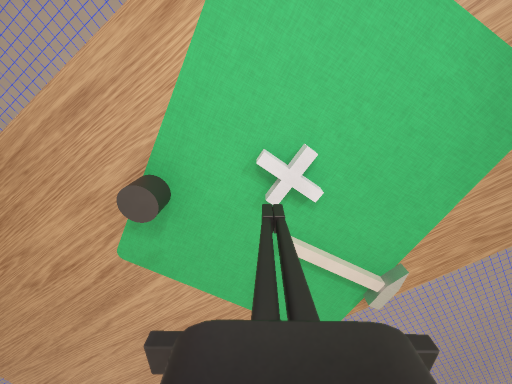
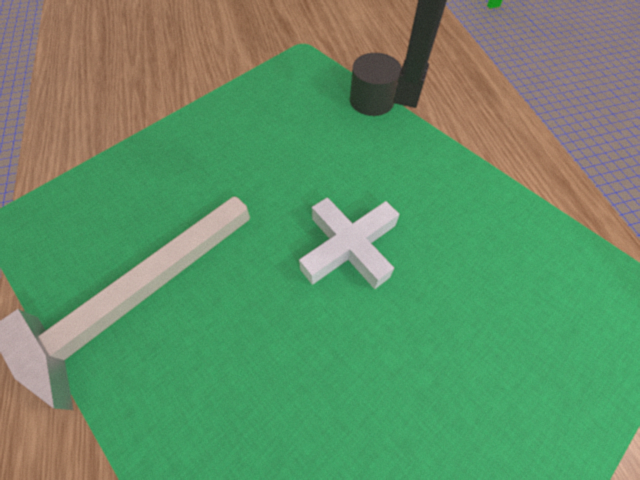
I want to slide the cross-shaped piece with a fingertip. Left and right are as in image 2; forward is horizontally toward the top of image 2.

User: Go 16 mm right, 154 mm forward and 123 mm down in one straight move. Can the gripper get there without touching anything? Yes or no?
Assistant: No
